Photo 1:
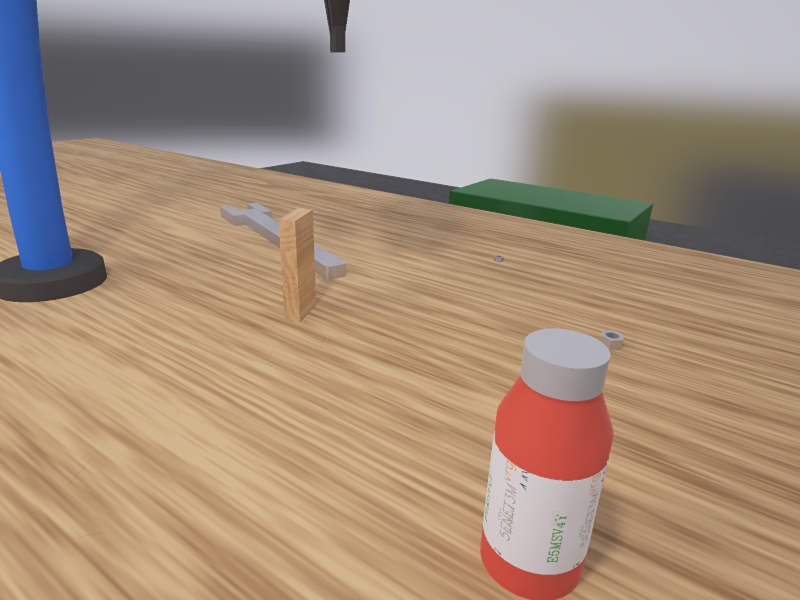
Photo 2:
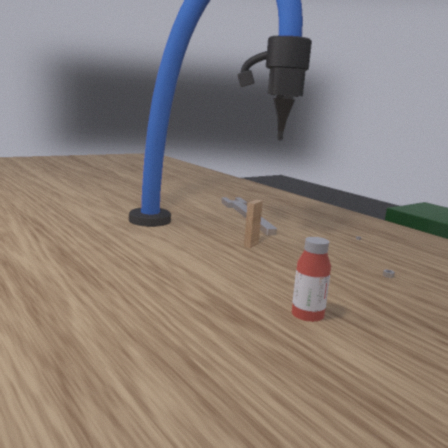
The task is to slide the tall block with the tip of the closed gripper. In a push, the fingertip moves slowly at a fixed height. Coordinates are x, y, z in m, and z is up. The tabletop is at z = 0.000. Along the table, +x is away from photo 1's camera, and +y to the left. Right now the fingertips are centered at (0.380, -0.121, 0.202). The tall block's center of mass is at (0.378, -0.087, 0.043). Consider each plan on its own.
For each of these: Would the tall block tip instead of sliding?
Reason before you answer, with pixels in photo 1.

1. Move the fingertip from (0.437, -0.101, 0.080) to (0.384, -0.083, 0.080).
Center of mass: (298, 265)
Path: (324, 203) to (293, 218)
The push is 0.080 m up, and the edge of the base is 0.018 m past the center of mass.
Tipping takes table friction over about 0.2, and most tables have more.
Answer: Yes

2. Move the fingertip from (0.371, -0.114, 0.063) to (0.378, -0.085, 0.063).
Center of mass: (298, 265)
Path: (330, 244) to (294, 241)
The push is 0.063 m up, and the edge of the base is 0.007 m past the center of mass.
Tipping takes table friction over about 0.1, and most tables have more.
Answer: Yes
